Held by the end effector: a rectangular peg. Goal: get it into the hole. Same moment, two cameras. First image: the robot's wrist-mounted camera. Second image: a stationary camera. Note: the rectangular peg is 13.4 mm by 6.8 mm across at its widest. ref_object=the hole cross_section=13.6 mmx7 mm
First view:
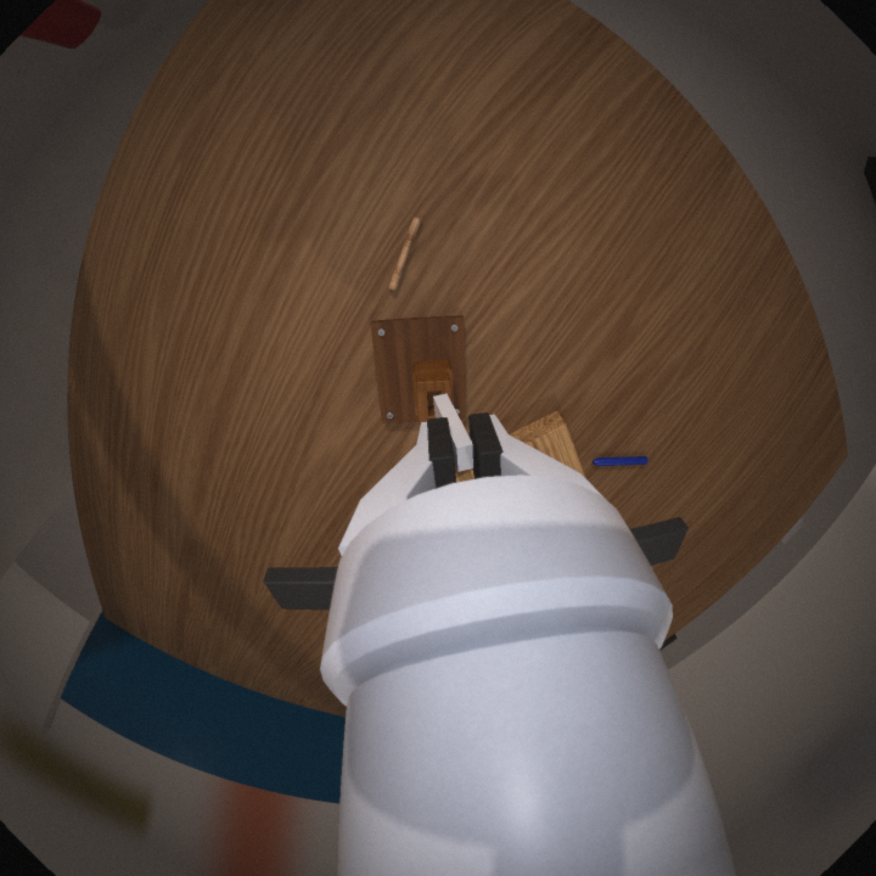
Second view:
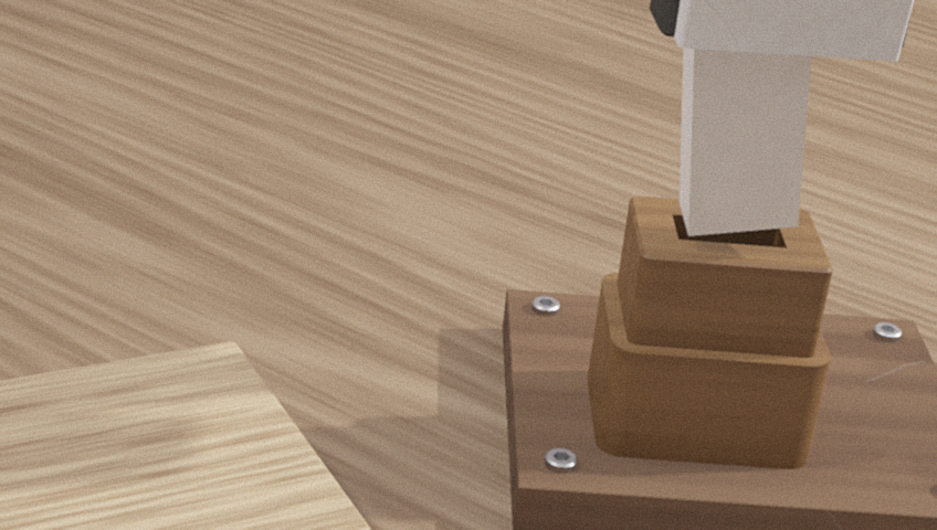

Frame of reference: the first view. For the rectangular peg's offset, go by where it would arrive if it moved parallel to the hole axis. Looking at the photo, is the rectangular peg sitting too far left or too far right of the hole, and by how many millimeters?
Too far right, 3.0 mm

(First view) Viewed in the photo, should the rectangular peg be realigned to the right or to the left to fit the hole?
Left

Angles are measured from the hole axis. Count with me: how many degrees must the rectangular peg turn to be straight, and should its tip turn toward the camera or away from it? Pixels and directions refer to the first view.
9 degrees, away from the camera.

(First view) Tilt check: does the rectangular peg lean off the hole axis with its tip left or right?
Left

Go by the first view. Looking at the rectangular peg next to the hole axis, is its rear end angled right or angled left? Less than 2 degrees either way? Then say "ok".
Right

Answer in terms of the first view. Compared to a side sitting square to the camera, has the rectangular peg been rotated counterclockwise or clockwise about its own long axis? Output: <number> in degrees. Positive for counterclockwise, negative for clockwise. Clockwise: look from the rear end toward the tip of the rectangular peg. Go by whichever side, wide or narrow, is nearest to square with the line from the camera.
-16
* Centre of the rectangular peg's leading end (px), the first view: [440, 406]
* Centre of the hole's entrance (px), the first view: [434, 403]
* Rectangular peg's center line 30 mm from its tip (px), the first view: [458, 443]
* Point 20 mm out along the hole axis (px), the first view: [436, 422]
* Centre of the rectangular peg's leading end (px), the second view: [738, 214]
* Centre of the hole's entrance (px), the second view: [728, 231]
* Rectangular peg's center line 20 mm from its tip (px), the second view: [745, 77]
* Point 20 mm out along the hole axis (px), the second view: [756, 82]
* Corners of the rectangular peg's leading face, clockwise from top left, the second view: [679, 202], [786, 193], [798, 226], [688, 236]
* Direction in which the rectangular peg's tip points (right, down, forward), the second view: [0.06, 0.77, 0.63]
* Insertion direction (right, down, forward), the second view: [-0.09, 0.88, 0.47]
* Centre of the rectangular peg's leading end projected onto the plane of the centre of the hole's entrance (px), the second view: [732, 242]
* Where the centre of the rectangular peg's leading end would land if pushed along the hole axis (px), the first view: [440, 403]

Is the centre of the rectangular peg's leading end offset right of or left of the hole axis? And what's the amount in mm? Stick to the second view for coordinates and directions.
Right, 0.7 mm

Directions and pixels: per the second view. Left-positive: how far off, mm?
-0.7 mm
